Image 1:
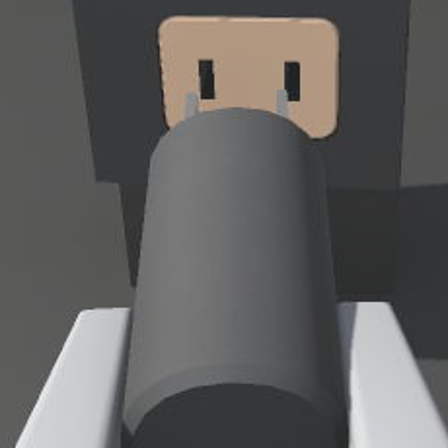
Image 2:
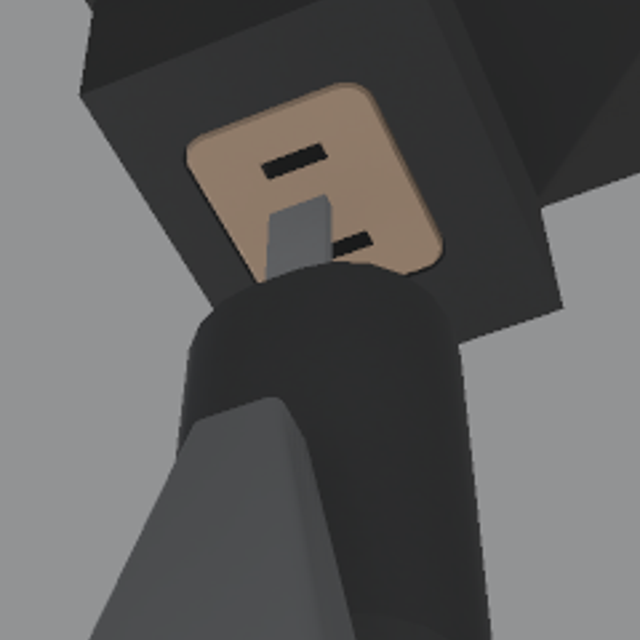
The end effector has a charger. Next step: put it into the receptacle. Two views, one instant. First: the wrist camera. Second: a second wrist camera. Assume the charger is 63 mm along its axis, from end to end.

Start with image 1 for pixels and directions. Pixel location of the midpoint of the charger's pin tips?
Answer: (237, 108)
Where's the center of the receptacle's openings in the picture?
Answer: (249, 80)
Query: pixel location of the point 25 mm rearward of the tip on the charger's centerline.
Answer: (236, 218)
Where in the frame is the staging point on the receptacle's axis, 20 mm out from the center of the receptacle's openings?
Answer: (237, 160)
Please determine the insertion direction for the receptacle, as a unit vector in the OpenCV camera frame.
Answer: [0.08, -0.58, 0.81]
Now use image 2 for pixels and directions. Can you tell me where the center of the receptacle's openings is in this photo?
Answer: (318, 205)
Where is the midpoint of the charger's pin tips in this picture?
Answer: (324, 255)
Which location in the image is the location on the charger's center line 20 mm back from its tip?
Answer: (324, 372)
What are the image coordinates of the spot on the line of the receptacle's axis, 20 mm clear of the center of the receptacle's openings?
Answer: (323, 326)
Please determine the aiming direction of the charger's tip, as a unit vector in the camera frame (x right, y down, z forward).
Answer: [-0.01, -0.57, 0.82]
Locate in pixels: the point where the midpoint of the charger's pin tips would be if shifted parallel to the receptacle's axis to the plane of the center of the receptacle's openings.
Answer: (322, 213)
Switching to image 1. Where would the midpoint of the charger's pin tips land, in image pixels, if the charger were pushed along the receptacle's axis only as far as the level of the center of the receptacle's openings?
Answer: (241, 80)
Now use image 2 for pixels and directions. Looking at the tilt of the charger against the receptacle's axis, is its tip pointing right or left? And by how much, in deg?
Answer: Right, 2 deg
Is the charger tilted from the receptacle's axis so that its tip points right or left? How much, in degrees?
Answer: Right, 2 deg
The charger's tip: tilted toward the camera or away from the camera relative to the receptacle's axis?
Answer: Away
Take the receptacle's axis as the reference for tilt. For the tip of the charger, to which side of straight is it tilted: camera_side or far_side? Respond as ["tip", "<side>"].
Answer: ["tip", "far_side"]
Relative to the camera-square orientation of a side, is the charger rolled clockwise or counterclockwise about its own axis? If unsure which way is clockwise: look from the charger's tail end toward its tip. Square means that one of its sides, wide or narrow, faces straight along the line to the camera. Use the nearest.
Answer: Counterclockwise
